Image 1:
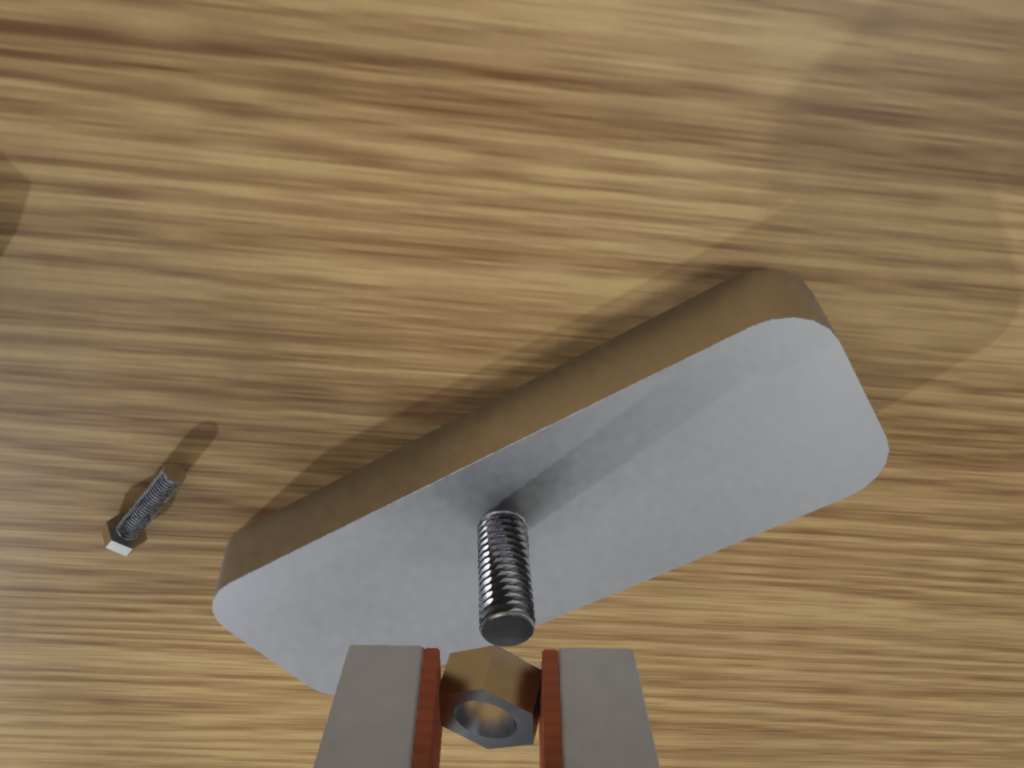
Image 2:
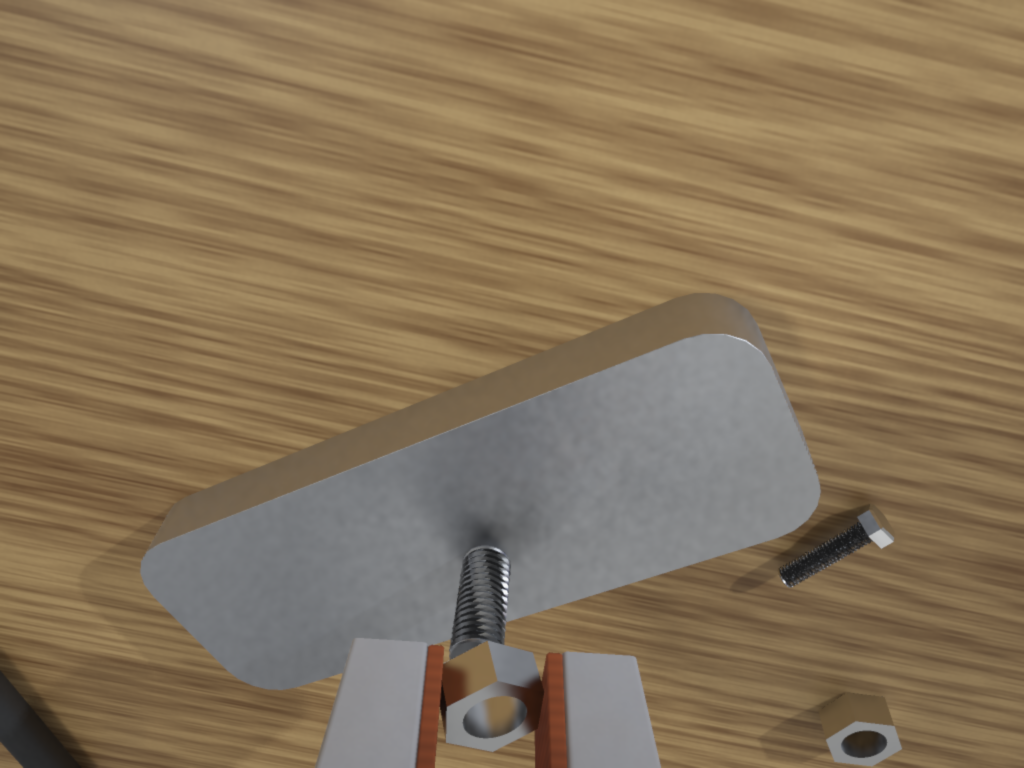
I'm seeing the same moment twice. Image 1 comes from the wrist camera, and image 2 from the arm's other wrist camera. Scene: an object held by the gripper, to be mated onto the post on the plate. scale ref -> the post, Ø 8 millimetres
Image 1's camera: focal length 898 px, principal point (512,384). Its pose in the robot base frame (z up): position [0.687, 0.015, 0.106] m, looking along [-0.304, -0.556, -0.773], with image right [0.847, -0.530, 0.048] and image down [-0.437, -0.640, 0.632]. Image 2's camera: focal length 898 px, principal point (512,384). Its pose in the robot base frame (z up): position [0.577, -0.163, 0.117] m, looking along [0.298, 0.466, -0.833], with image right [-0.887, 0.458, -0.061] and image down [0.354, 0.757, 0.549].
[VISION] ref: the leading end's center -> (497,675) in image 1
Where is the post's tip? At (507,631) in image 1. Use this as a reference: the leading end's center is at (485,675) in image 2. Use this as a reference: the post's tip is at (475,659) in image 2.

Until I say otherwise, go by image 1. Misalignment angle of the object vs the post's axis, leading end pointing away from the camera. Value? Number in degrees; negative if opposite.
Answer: -0.1
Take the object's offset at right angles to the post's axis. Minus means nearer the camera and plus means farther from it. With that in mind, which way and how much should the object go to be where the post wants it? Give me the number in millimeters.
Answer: -2.9 mm
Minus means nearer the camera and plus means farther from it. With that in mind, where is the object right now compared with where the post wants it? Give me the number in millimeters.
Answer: +2.9 mm
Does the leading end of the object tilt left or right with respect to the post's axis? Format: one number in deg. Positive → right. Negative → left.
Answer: 15.9
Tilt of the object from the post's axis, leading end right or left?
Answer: right
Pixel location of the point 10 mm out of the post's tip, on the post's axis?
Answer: (511,695)
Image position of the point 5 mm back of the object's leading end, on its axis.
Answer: (488,707)
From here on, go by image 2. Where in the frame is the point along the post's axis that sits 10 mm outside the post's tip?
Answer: (468,719)
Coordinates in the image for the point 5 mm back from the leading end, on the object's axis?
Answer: (492,706)
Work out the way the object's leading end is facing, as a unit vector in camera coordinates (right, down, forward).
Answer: [-0.21, -0.55, 0.81]
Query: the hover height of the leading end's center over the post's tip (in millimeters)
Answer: 5.0 mm
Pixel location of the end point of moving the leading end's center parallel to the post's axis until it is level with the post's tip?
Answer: (488,646)
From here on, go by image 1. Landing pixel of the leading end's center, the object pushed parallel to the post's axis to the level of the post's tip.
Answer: (496,644)
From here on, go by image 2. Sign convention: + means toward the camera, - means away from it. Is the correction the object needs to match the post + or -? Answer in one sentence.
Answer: The correction is -.
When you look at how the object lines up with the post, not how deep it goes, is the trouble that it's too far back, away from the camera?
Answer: No
